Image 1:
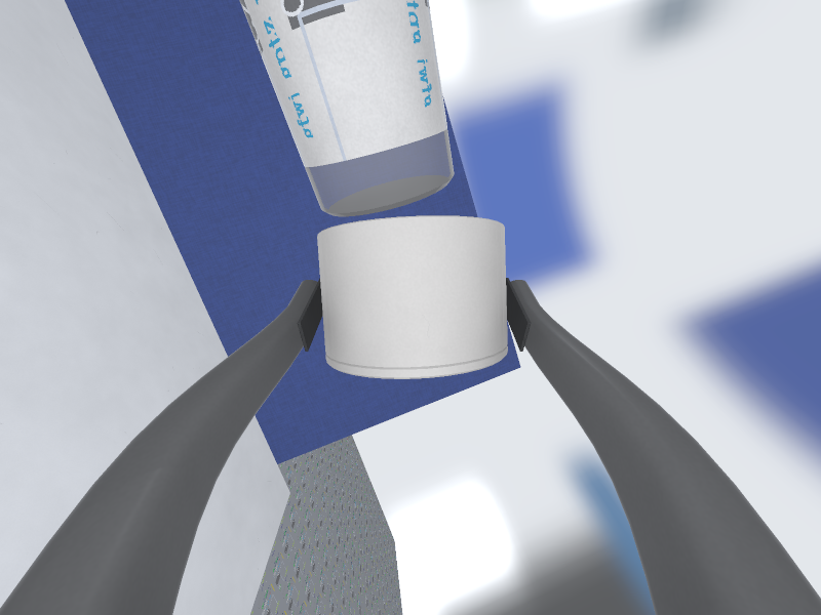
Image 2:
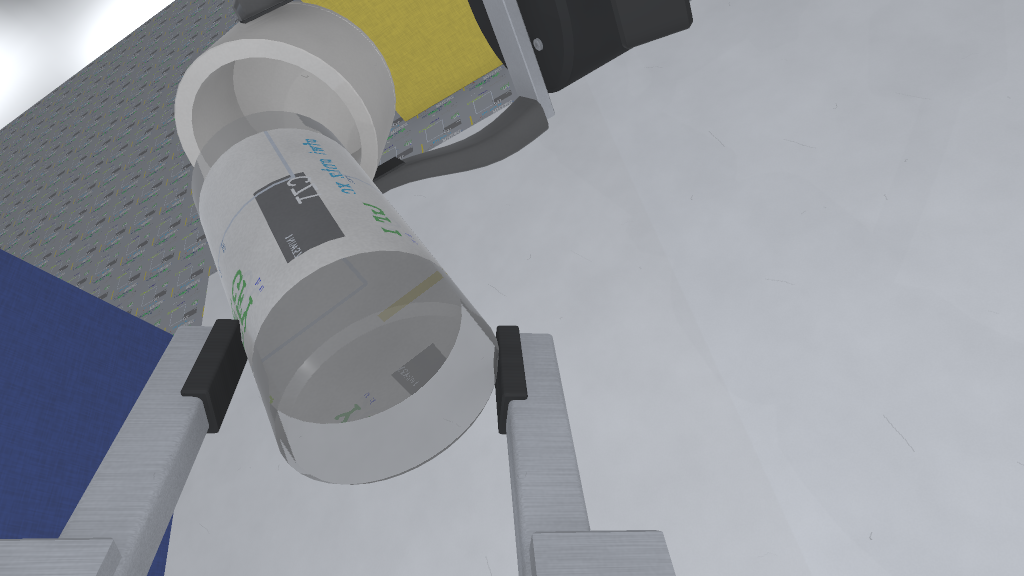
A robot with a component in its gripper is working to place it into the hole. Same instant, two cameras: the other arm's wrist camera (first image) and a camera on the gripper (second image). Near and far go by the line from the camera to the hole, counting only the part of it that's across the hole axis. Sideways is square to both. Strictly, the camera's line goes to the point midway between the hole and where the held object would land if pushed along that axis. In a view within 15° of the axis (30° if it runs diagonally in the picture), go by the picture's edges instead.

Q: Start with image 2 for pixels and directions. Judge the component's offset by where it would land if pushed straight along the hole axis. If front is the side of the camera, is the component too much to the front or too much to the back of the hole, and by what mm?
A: Too much to the back, 5.1 mm.
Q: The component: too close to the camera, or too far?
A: Too far
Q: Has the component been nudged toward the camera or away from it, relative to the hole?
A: Away from it
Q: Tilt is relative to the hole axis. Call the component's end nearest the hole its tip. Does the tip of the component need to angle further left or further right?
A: Further right
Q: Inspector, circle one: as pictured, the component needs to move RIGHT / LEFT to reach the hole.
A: Left
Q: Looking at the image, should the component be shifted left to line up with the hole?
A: Yes
